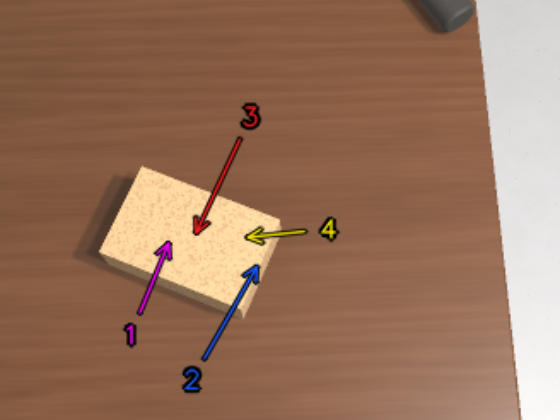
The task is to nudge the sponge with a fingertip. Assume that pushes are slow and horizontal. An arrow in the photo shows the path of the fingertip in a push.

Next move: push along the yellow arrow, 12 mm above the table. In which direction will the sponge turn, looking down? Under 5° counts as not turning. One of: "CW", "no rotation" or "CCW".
no rotation

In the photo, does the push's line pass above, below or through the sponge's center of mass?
Through it

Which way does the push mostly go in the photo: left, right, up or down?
left

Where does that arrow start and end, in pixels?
From (304, 231) to (248, 237)
